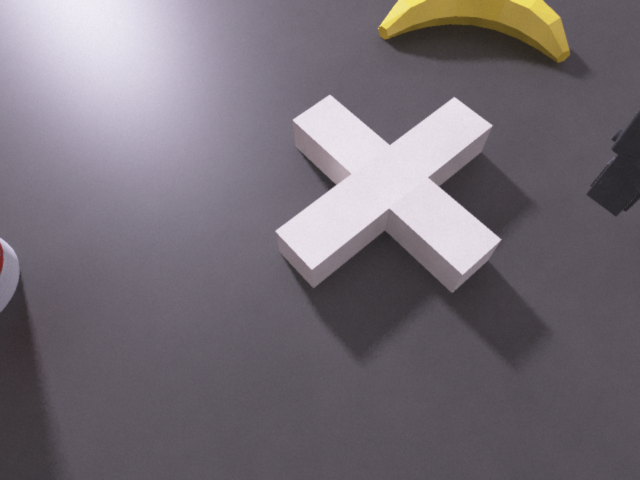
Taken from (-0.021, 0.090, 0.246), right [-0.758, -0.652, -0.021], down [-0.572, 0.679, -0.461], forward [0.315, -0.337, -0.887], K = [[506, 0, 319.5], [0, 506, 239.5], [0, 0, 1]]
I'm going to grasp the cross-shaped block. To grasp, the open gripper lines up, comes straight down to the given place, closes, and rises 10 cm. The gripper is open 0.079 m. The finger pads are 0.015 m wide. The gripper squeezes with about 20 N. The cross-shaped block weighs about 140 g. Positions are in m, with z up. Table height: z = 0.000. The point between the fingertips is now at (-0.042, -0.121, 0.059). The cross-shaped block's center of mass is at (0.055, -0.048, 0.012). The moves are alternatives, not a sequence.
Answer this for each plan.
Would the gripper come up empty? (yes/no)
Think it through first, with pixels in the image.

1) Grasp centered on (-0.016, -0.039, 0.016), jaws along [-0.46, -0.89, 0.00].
Open fingertips: (421, 301) and (561, 244)
Their height above the table: 0.016 m
Way in: clear.
The fingers overlap it by 0.008 m from their tips.
They meet a corner or a slope.
That's too steep for friction to hold.
Answer: yes

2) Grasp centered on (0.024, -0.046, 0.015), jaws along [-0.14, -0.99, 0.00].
Open fingertips: (380, 264) and (483, 177)
Their height above the table: 0.015 m
Way in: clear.
The fingers overlap it by 0.009 m from their tips.
Width at the pads: 0.028 m
Once gripped, the pads press on it head-on.
Weight: about 140 g
Center of mass: (387, 188), 0.031 m horizontally from the middle of where it's gripped
The pads can hold that.
Answer: no

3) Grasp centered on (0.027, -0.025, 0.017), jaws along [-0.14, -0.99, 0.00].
Open fingertips: (348, 290) and (458, 198)
Their height above the table: 0.017 m
Way in: clear.
The fingers overlap it by 0.007 m from their tips.
Width at the pads: 0.030 m
Once gripped, the pads press on it about 5° from head-on.
Weight: about 140 g
Center of mass: (387, 188), 0.031 m horizontally from the middle of where it's gripped
The pads can hold that.
Answer: no

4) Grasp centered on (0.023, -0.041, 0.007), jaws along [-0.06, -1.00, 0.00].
Open fingertips: (377, 283) and (471, 188)
Their height above the table: 0.007 m
Way in: clear.
The fingers overlap it by 0.016 m from their tips.
Width at the pads: 0.029 m
Once gripped, the pads press on it about 5° from head-on.
Weight: about 140 g
Center of mass: (387, 188), 0.033 m horizontally from the middle of where it's gripped
The pads can hold that.
Answer: no

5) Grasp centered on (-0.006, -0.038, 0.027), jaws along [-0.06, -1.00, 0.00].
Open fingertips: (429, 309) and (528, 201)
Their height above the table: 0.027 m
Way in: clear.
Between the pads: nothing. They close 0.003 m short of it.
Answer: yes

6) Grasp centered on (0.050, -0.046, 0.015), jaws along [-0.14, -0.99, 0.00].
Open fingertips: (339, 235) and (443, 152)
Their height above the table: 0.015 m
Way in: a finger hits the cross-shaped block at (350, 239).
Answer: yes

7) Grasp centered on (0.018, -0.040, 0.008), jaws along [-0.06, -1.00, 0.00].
Open fingertips: (385, 289) and (479, 193)
Their height above the table: 0.008 m
Way in: clear.
The fingers overlap it by 0.016 m from their tips.
Width at the pads: 0.029 m
Once gripped, the pads press on it head-on.
Weight: about 140 g
Center of mass: (387, 188), 0.038 m horizontally from the middle of where it's gripped
The pads can hold that.
Answer: no

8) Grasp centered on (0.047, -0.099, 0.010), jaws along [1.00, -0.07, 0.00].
Open fingertips: (399, 105) and (507, 180)
Their height above the table: 0.010 m
Way in: clear.
The fingers overlap it by 0.014 m from their tips.
Width at the pads: 0.029 m
Once gripped, the pads press on it head-on.
Weight: about 140 g
Center of mass: (387, 188), 0.052 m horizontally from the middle of where it's gripped
The pads can hold that.
Answer: no
